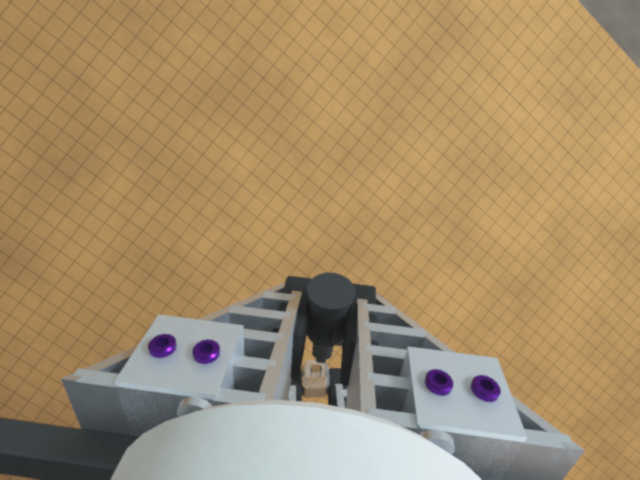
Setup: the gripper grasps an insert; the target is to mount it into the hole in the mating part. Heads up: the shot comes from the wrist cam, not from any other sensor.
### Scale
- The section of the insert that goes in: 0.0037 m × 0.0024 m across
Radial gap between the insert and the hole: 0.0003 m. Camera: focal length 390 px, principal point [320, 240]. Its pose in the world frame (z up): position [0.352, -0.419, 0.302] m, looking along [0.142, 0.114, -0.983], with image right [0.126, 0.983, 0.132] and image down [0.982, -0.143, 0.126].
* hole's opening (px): [316, 368]
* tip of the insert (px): [320, 359]
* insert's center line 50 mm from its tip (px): [329, 300]
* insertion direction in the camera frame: [-0.04, 0.58, 0.81]
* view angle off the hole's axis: 17°
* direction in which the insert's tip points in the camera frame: [-0.04, 0.55, 0.83]
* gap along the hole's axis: 6 mm
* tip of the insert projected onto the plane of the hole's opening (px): [320, 365]
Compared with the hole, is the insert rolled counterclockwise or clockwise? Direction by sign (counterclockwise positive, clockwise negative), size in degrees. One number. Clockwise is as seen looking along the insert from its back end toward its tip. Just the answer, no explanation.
-9
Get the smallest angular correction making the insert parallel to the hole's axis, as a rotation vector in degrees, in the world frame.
[0, -2, 0]
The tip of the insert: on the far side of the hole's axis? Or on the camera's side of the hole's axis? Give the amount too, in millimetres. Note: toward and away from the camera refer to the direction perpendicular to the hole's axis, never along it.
far side, 1 mm
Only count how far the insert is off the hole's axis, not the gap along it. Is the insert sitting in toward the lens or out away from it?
out
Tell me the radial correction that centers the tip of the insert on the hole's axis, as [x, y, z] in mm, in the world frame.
[0.6, -1.7, 0.6]
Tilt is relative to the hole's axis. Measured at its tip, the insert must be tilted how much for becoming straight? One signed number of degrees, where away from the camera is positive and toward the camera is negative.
-2°
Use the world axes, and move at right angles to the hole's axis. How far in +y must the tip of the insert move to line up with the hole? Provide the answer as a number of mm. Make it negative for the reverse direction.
-2
